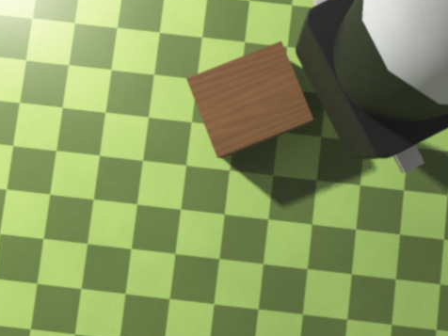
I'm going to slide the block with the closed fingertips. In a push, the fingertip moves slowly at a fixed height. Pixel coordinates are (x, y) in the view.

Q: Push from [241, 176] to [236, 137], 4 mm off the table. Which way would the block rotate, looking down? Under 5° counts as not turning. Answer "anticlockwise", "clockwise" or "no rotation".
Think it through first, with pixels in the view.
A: In the view, it goes mostly up.
The center of mass is at [250, 102].
The push's line passes left of the center of mass.
Pushing up, left of the center of mass, turns it clockwise.
Answer: clockwise
